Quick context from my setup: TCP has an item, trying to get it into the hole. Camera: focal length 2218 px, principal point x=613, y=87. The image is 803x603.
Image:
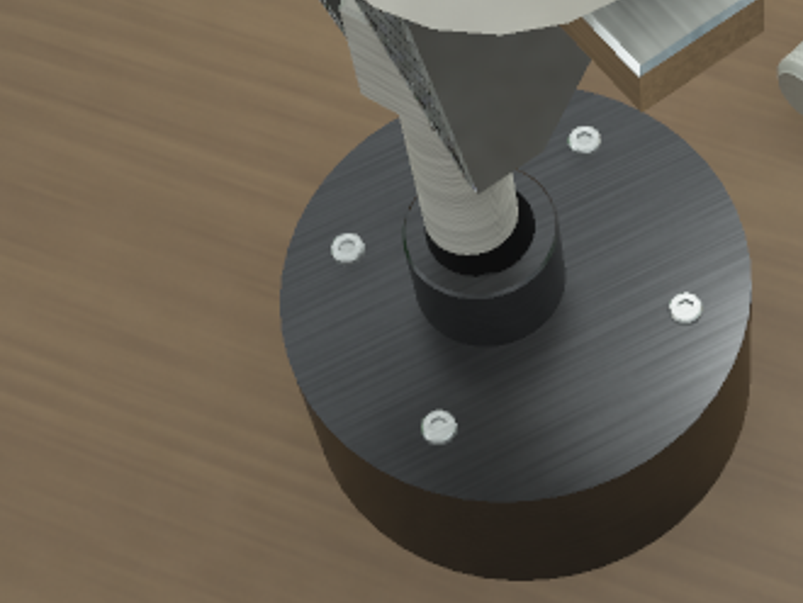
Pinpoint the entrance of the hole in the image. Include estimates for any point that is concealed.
x=480, y=227

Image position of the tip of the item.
x=472, y=218

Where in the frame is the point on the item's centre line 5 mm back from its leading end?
x=467, y=197

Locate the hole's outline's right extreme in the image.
x=534, y=217

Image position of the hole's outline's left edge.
x=425, y=238

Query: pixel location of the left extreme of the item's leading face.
x=436, y=226

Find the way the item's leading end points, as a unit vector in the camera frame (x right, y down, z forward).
[0.05, 0.55, 0.83]

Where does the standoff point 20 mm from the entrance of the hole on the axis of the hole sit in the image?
x=462, y=139

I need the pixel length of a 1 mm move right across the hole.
8.3

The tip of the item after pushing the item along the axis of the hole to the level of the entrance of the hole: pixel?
x=474, y=230

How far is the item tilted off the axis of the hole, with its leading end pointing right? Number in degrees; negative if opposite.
0

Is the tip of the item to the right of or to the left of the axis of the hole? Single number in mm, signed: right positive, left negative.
-1

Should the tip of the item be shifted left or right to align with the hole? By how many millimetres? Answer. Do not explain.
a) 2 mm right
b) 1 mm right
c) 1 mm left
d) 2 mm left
b

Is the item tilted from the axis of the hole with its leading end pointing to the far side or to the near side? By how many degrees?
0°

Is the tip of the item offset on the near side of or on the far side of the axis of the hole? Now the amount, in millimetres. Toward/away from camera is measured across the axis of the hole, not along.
0 mm
